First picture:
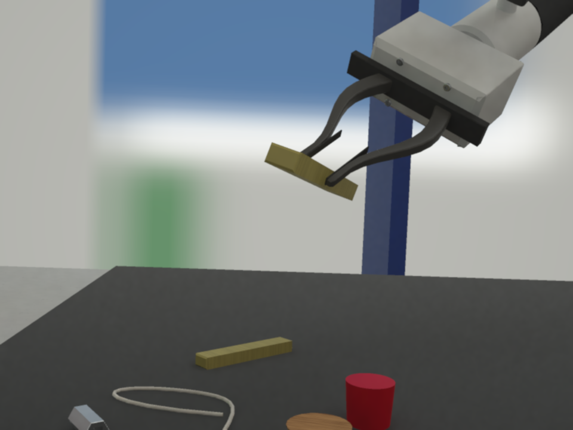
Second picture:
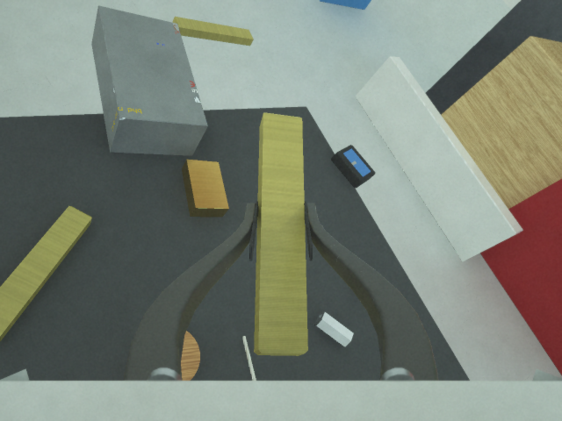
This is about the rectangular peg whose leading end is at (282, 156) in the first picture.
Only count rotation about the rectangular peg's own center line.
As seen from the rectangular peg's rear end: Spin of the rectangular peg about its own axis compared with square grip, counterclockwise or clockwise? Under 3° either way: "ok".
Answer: Clockwise
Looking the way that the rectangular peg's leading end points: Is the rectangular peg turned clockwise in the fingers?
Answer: Yes
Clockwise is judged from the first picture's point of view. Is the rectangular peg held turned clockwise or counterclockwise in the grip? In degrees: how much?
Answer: 12° counterclockwise
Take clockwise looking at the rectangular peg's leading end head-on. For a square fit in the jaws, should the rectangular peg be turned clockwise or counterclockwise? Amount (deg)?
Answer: 12° clockwise
